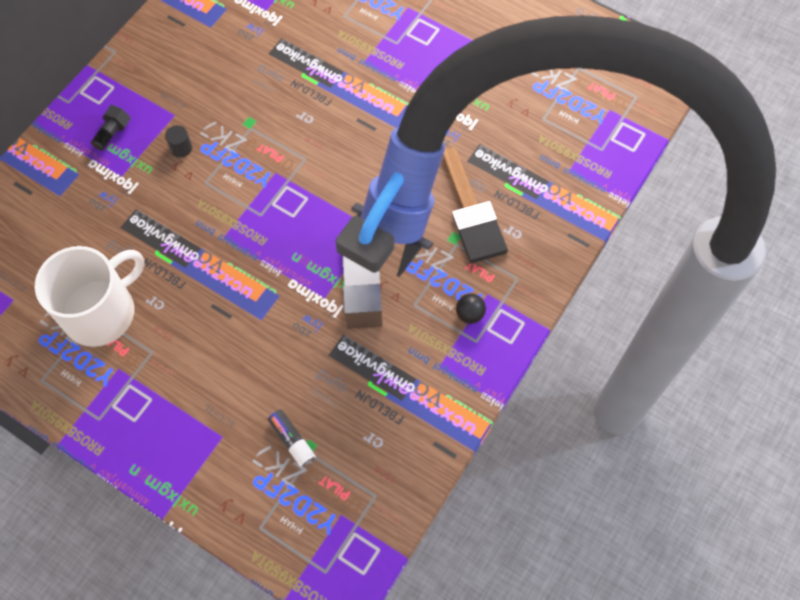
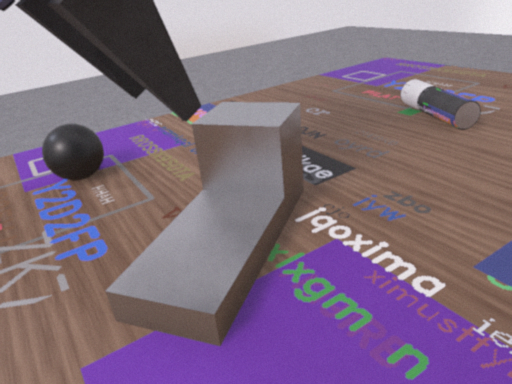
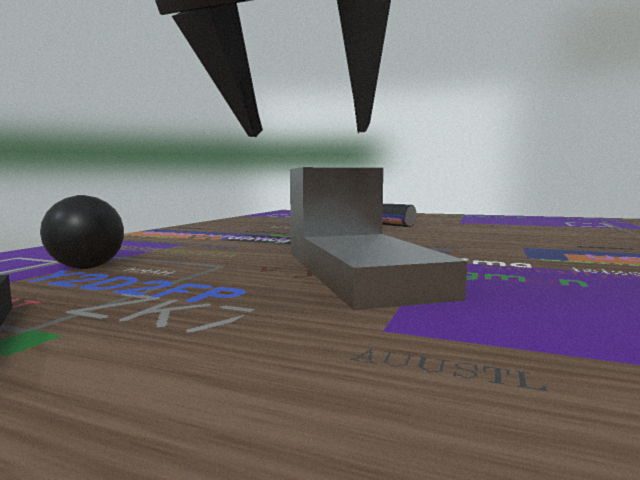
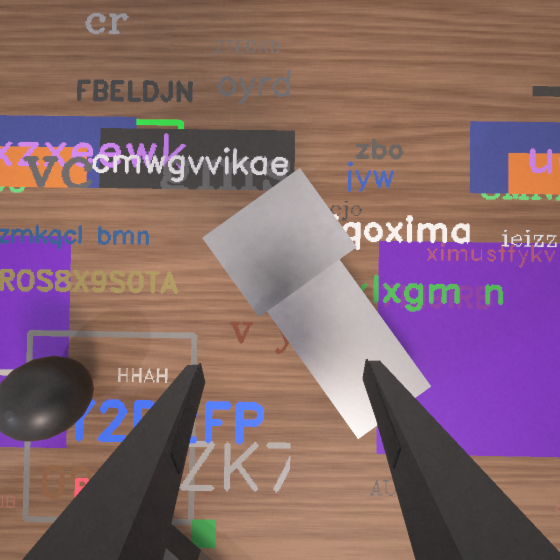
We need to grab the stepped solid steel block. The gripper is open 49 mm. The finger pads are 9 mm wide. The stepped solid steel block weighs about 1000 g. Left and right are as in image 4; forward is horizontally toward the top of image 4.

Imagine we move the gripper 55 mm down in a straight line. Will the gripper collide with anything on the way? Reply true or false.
true
